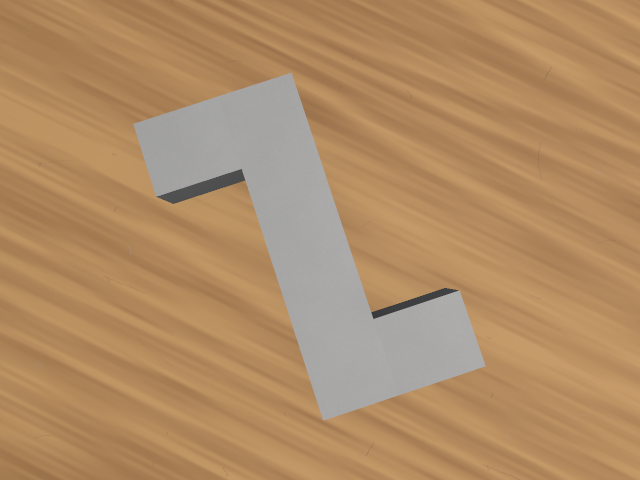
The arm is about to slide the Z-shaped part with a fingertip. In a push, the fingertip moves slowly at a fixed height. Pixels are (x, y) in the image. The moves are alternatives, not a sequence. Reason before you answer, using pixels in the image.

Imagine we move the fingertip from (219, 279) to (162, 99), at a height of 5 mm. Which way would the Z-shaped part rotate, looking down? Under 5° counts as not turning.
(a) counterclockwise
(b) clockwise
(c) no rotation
Center of mass: (307, 244)
Looking along the push, its line passes 39 mm left of the center of mass.
Pushing on the left turns it clockwise.
Answer: b

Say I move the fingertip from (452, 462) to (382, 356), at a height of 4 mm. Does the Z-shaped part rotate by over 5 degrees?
Center of mass: (307, 244)
The line of the push goes through the center of mass.
That leaves almost no lever to turn it.
Answer: No

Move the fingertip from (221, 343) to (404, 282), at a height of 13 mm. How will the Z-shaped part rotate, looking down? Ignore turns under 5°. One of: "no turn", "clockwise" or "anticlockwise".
Center of mass: (307, 244)
Looking along the push, its line passes 26 mm right of the center of mass.
Pushing on the right turns it counterclockwise.
Answer: anticlockwise
